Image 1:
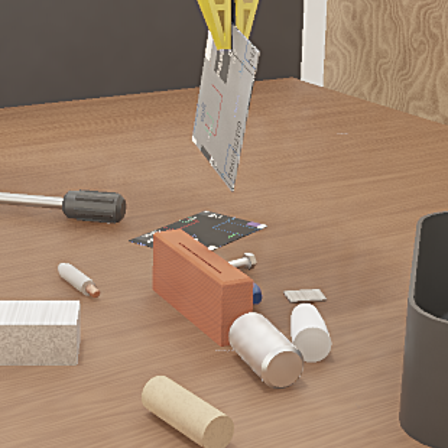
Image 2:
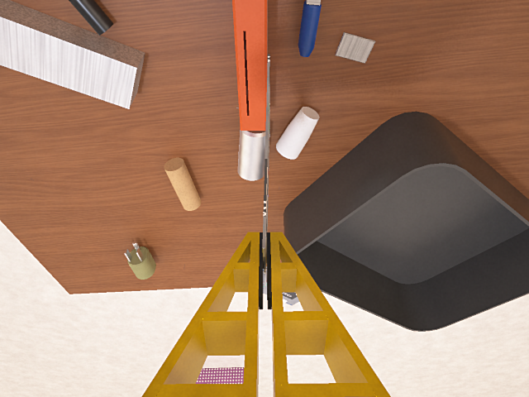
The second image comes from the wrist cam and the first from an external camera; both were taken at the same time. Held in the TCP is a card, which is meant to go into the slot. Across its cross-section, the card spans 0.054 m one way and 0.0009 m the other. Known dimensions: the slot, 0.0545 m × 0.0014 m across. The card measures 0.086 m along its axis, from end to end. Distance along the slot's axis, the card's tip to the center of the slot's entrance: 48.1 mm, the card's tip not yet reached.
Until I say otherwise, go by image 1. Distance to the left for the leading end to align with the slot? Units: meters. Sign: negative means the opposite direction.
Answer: 0.0060
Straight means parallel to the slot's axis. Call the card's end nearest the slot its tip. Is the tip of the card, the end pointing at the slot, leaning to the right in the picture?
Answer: No
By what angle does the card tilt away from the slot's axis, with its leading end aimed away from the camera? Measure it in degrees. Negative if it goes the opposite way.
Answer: 17
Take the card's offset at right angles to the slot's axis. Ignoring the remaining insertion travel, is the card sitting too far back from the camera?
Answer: Yes.
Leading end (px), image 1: [212, 165]
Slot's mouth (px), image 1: [199, 257]
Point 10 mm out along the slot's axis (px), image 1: [199, 240]
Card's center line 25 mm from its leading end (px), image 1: [218, 127]
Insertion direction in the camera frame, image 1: [-0.03, 0.95, 0.31]
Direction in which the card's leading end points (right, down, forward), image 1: [-0.15, 0.81, 0.57]
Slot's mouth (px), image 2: [246, 77]
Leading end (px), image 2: [268, 97]
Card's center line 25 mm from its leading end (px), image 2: [267, 139]
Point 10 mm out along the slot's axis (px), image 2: [245, 85]
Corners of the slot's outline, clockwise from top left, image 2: [243, 32], [245, 32], [249, 114], [247, 114]
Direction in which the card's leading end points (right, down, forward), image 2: [0.02, -0.90, 0.44]
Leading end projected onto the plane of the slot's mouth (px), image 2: [268, 54]
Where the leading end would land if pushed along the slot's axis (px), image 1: [210, 246]
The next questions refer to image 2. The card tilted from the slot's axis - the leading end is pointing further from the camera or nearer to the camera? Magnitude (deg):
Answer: 19° nearer
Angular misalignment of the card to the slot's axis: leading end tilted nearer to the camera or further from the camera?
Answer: Nearer
